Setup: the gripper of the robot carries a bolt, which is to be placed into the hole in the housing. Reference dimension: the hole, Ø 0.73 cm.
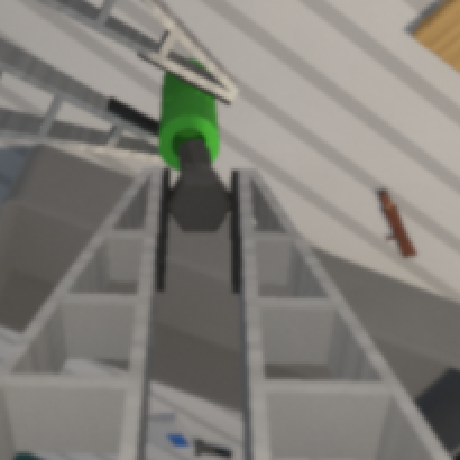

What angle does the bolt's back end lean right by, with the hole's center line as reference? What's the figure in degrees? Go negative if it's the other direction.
1.6
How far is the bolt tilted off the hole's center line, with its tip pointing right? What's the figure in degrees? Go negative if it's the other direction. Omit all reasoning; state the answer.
-1.6
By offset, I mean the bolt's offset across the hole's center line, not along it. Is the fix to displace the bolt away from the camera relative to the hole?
Yes
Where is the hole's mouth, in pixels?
[189, 144]
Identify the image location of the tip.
[194, 153]
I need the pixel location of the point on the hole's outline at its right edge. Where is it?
[206, 144]
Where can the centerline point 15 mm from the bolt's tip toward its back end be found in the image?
[197, 186]
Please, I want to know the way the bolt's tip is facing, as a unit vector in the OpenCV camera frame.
[-0.03, -0.43, 0.90]
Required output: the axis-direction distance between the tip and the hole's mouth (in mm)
14.2
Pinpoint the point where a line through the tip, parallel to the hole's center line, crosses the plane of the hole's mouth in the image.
[193, 126]
